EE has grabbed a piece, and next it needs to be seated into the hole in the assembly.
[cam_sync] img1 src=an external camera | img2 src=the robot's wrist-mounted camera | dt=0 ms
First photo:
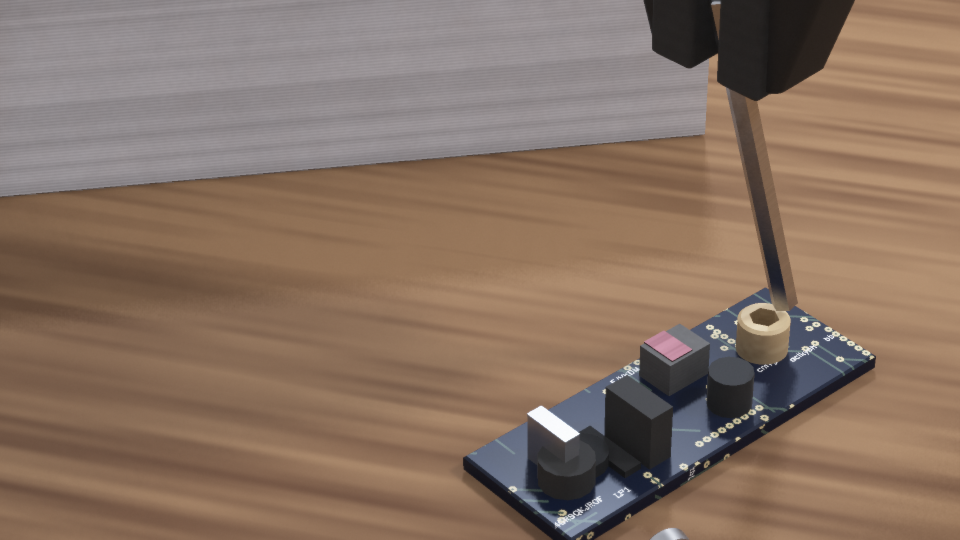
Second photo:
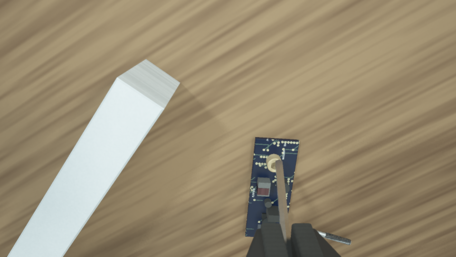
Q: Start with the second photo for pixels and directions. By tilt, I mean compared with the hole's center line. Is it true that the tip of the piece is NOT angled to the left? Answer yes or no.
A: yes

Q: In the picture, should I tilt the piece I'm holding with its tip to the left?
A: Yes

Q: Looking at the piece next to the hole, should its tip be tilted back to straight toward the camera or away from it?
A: Its tip should be tilted back away from the camera.

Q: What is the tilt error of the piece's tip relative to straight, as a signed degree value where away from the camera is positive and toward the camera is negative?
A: -11.6°

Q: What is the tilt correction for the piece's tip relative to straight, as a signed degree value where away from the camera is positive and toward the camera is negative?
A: +11.6°

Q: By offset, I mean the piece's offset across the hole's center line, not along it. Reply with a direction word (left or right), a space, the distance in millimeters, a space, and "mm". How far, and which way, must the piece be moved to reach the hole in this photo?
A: left 2.0 mm

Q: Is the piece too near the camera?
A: Yes

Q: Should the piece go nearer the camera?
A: No

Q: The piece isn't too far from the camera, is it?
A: No, it isn't.
